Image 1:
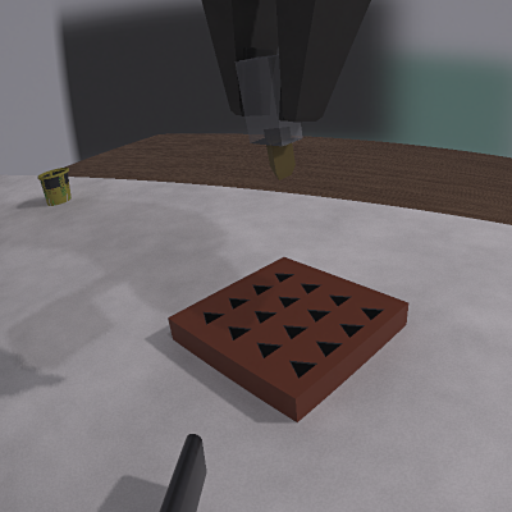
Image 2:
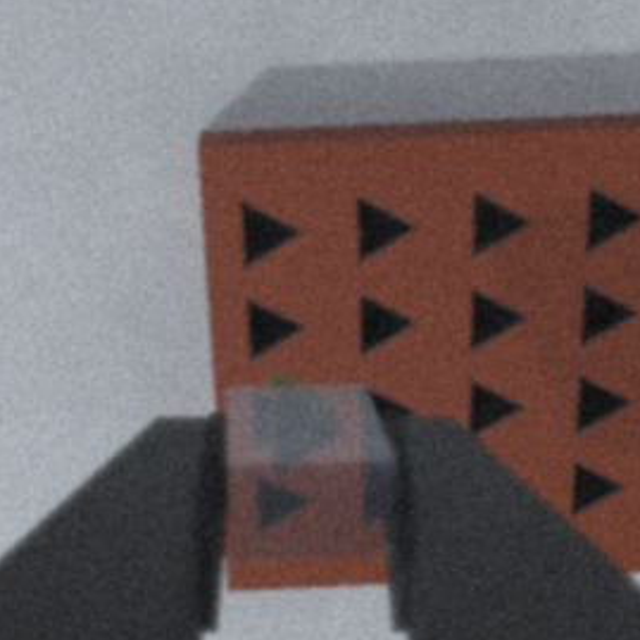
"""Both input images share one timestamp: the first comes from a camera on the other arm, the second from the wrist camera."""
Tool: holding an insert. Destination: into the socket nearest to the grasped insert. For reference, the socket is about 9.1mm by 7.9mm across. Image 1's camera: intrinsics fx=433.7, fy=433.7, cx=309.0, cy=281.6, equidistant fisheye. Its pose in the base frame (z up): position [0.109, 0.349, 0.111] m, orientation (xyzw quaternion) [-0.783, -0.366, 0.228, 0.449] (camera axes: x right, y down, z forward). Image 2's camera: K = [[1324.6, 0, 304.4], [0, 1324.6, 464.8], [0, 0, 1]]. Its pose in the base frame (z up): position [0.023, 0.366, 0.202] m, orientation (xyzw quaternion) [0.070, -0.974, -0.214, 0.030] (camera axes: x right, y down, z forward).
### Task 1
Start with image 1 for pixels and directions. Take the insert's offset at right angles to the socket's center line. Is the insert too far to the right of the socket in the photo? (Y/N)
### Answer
N

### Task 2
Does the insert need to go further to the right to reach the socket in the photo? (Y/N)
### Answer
Y

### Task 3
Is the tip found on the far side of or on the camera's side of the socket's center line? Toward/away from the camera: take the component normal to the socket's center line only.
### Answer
far side

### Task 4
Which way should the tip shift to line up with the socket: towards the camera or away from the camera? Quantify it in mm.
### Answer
towards, 1 mm

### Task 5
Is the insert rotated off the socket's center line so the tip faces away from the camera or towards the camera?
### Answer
away

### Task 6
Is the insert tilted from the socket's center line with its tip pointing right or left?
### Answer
right

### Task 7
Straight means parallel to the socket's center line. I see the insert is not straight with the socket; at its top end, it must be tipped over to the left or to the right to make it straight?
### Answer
It must be tipped to the right.
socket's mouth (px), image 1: (301, 367)
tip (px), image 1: (282, 176)
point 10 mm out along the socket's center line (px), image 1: (300, 344)
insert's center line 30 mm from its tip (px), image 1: (264, 69)
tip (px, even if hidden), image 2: (290, 396)
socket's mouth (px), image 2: (262, 234)
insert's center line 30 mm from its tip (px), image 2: (309, 496)
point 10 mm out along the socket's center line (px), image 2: (262, 253)
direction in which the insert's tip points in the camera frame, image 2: [-0.06, -0.31, 0.95]
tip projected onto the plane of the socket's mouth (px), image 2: (281, 224)
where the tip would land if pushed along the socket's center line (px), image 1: (293, 366)

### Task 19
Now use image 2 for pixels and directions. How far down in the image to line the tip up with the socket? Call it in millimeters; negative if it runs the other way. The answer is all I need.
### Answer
1
